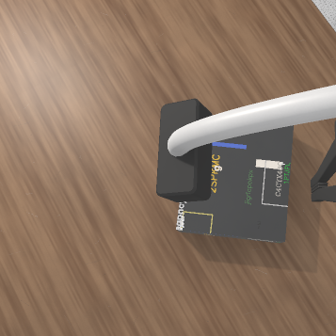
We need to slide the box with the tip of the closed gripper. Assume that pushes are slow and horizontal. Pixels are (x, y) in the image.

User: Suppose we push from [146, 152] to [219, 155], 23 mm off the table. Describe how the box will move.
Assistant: It slides, and turns clockwise by about 10° (seen from above).
